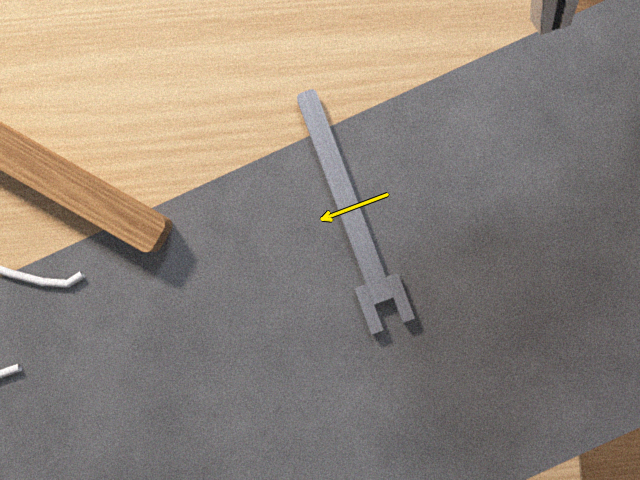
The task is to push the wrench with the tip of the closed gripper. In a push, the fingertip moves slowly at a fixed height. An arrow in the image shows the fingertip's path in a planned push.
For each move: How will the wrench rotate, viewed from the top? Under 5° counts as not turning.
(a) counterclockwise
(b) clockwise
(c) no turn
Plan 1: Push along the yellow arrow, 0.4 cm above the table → a
